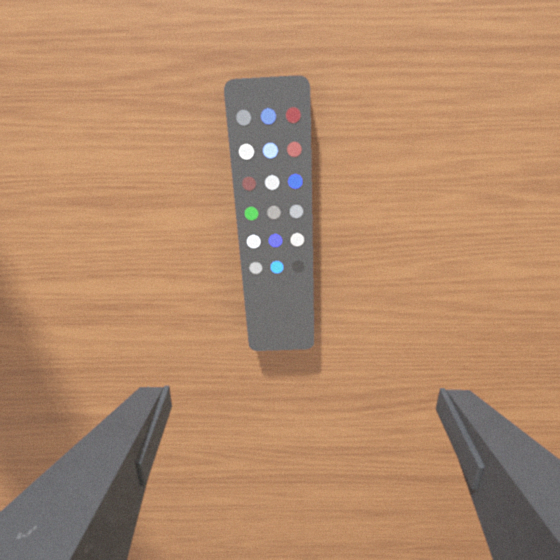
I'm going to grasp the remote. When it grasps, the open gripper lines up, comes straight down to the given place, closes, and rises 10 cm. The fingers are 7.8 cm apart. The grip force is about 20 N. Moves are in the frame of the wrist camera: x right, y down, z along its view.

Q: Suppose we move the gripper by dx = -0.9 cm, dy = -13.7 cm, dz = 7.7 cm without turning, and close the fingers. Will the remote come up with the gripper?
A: No.
